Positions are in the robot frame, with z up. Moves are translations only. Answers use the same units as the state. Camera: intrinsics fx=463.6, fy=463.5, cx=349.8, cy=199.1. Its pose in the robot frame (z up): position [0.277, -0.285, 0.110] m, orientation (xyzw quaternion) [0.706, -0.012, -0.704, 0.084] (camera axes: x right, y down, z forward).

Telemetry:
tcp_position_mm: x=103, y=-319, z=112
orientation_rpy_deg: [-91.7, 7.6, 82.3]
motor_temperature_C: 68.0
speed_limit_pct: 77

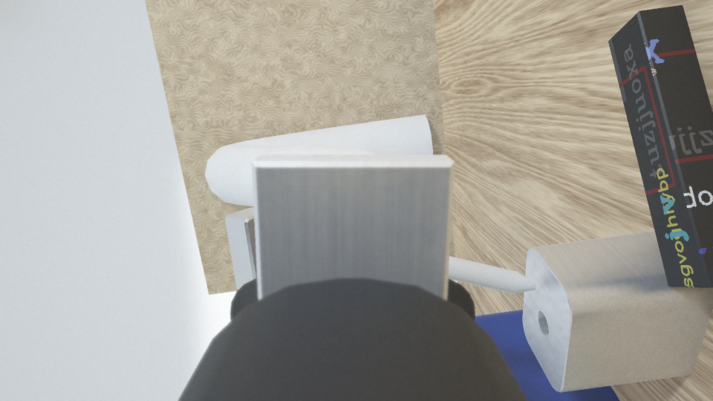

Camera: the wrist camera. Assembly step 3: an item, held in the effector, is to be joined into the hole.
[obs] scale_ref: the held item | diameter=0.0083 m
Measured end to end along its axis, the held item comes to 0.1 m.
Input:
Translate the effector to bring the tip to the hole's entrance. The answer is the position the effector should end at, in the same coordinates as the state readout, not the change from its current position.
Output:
x=103, y=-334, z=110

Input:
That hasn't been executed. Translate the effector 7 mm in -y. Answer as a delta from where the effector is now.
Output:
x=0, y=-7, z=0
